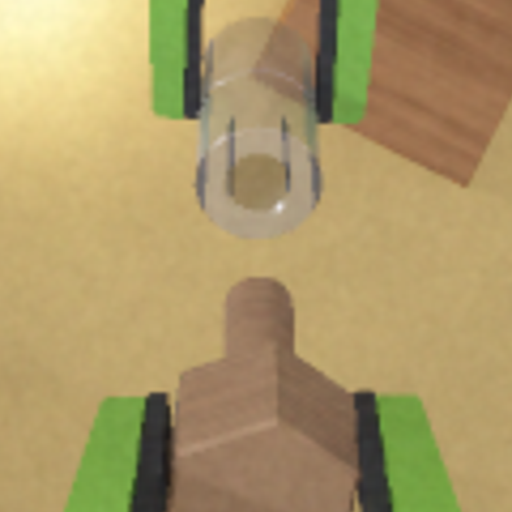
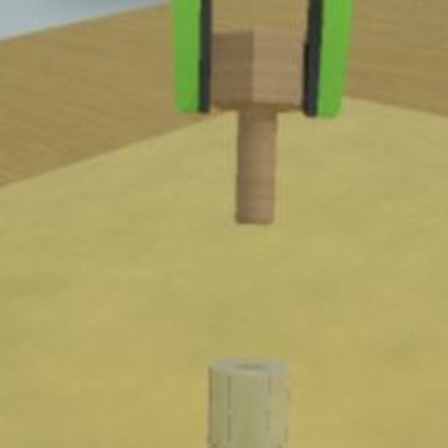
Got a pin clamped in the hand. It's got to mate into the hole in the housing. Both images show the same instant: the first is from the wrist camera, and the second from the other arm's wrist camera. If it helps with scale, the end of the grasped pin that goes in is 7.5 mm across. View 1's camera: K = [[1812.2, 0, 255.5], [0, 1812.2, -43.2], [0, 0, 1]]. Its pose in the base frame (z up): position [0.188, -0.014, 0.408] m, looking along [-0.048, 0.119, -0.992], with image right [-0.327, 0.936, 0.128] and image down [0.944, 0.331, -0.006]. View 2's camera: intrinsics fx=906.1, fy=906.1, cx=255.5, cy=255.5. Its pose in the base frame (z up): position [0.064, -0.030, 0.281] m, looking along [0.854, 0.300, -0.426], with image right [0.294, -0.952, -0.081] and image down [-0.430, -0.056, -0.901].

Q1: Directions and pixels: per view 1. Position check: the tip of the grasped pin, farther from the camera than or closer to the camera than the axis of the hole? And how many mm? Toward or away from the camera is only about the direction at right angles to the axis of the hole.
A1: 0.0 mm
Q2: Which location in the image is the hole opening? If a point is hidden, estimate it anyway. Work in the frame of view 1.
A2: (258, 185)
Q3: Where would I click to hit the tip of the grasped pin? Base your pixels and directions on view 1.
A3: (258, 303)
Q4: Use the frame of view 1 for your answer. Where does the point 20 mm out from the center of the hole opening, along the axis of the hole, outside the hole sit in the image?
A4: (259, 269)
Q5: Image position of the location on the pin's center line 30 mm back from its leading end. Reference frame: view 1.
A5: (259, 475)
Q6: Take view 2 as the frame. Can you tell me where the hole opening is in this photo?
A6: (250, 364)
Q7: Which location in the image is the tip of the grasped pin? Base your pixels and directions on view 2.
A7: (254, 223)
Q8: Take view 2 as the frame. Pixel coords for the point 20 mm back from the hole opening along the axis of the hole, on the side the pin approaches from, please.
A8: (253, 261)
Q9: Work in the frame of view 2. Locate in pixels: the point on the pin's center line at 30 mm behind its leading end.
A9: (259, 64)
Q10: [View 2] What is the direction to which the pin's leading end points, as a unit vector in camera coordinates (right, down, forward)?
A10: [-0.03, 1.00, 0.07]
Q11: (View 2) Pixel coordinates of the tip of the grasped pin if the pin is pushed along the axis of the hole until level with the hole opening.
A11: (250, 364)
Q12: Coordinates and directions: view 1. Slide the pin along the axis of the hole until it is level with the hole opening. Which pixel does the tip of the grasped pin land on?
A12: (257, 185)
